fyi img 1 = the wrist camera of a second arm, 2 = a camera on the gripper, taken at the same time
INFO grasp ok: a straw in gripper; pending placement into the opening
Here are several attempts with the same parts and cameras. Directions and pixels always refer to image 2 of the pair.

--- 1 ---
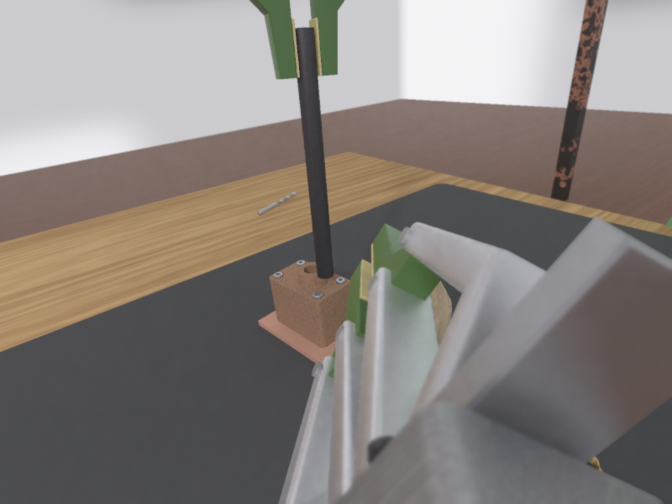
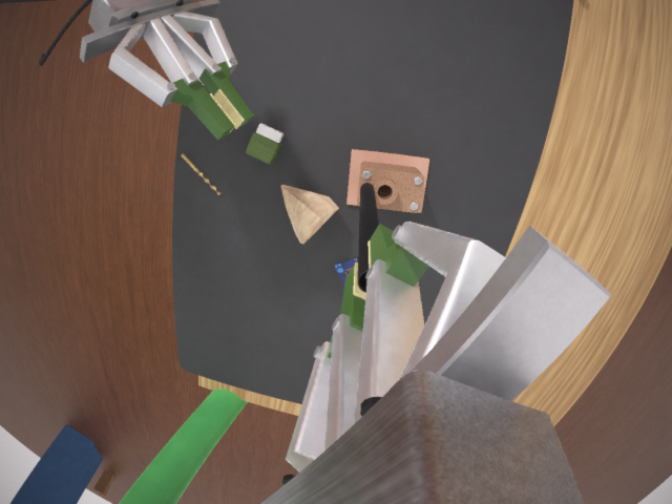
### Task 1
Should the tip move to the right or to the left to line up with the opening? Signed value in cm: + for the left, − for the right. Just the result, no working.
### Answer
-1.35
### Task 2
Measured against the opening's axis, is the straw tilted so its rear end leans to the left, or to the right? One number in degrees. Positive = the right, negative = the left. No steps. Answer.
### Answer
0.6
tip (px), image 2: [367, 189]
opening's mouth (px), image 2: [385, 192]

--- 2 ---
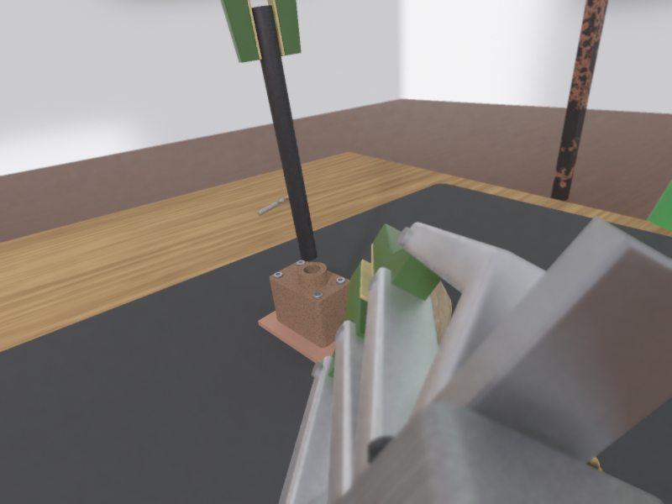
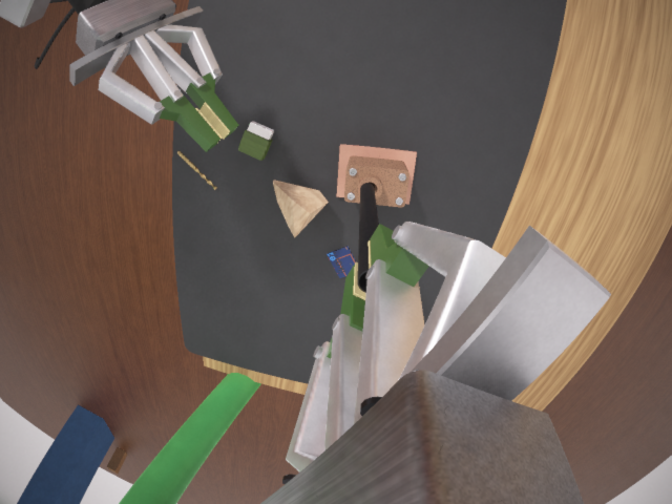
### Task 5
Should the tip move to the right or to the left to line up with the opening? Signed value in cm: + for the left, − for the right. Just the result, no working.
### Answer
-0.23
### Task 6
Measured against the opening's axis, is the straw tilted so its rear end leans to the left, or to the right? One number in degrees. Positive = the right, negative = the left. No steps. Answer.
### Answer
1.4
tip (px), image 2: [367, 189]
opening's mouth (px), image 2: [370, 189]
